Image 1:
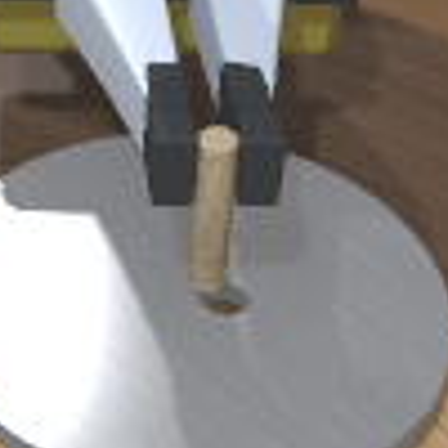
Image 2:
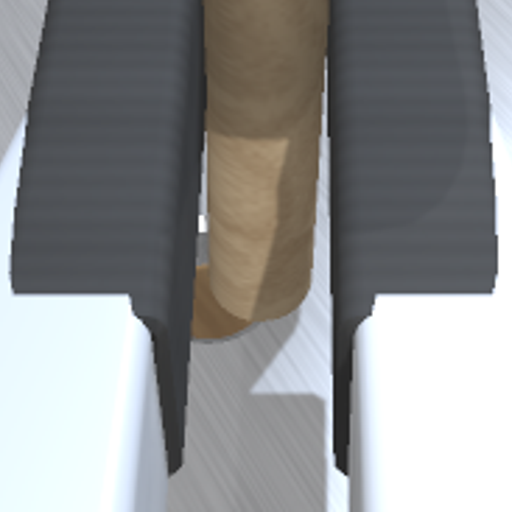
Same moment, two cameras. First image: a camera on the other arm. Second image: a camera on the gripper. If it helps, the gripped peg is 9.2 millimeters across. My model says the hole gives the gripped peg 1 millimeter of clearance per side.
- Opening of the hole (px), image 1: [225, 295]
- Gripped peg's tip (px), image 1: [206, 282]
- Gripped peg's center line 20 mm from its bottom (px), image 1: [211, 217]
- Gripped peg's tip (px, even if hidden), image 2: [260, 280]
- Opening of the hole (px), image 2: [210, 276]
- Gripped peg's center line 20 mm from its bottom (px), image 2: [263, 139]
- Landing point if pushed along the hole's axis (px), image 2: [261, 295]
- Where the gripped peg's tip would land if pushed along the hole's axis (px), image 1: [205, 290]
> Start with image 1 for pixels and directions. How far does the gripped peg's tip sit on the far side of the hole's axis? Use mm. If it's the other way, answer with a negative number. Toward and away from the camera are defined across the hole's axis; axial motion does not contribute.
0.9
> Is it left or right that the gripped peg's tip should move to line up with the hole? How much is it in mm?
5.0 mm right
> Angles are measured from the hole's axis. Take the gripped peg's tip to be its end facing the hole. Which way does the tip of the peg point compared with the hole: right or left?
Right
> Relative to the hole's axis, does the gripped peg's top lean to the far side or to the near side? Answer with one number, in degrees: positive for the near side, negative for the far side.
0
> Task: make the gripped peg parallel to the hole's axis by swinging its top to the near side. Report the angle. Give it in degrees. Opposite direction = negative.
0
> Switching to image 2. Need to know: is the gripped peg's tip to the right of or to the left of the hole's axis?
Right
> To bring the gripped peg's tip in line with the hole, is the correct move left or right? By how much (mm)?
4.5 mm left
